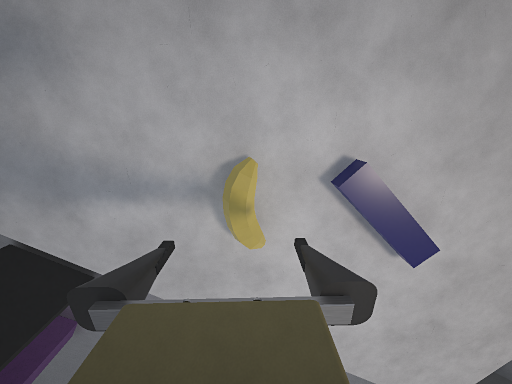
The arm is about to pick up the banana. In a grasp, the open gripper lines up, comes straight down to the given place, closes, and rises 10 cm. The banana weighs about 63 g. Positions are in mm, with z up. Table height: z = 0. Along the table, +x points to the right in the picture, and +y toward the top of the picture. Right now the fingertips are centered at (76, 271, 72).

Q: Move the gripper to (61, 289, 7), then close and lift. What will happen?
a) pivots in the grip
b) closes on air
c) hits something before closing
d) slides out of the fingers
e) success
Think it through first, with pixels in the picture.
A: Open fingertips: (182, 197) and (270, 195)
Their height above the table: 7 mm
Way in: clear.
The fingers overlap it by 23 mm from their tips.
Width at the pads: 34 mm
Once gripped, the pads press on it about 5° from head-on.
Weight: about 63 g
Center of mass: (243, 210), 15 mm horizontally from the middle of where it's gripped
The pads can hold that.
Answer: e
